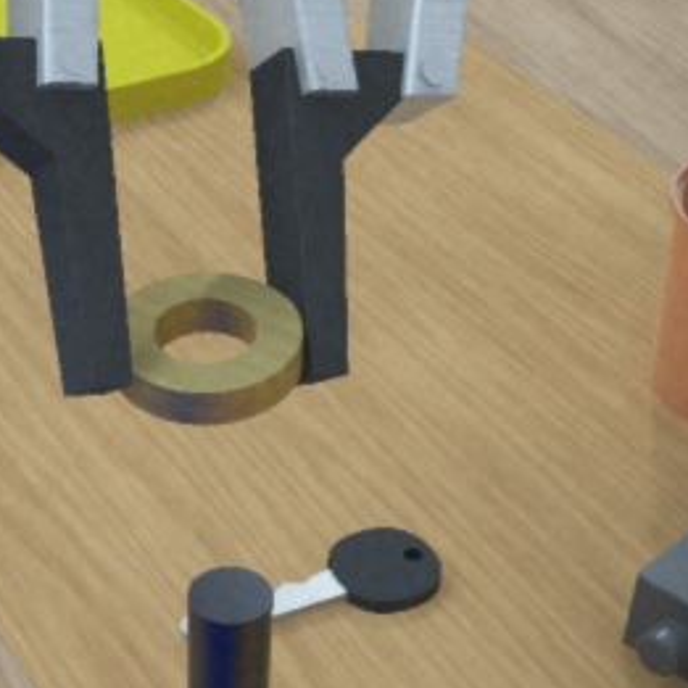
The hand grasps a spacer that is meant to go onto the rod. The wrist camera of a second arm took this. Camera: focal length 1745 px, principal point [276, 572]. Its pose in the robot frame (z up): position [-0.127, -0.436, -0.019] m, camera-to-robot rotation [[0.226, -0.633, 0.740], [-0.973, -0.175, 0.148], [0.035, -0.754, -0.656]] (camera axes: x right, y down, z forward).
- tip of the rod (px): [230, 594]
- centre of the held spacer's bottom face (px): [206, 364]
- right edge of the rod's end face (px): [273, 595]
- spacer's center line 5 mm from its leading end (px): [205, 333]
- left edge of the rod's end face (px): [187, 593]
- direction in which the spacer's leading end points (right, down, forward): [0.00, 0.70, 0.72]
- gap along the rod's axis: 31.0 mm
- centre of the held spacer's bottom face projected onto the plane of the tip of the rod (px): [204, 549]
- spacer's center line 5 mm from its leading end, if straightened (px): [207, 331]
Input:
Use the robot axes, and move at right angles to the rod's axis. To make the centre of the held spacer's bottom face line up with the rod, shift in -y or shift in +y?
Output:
-y
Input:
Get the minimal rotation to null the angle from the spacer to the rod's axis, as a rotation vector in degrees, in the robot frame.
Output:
[1, 5, 0]
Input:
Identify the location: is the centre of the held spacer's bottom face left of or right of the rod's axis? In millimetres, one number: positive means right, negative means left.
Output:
-3.7
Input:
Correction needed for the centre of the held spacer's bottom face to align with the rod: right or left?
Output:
right
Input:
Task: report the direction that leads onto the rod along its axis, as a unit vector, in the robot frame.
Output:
[0.00, 0.00, -1.00]
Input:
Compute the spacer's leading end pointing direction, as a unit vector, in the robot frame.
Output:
[0.09, -0.01, -1.00]
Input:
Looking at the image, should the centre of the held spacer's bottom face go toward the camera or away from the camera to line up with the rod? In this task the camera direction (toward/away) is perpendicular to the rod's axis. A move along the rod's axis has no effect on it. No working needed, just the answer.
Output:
toward
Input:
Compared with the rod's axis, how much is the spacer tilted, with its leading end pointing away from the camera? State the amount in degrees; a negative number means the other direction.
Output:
4.9
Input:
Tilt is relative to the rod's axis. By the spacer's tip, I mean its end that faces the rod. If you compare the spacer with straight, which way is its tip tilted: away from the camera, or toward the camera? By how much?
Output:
Away from the camera, 4.9 degrees
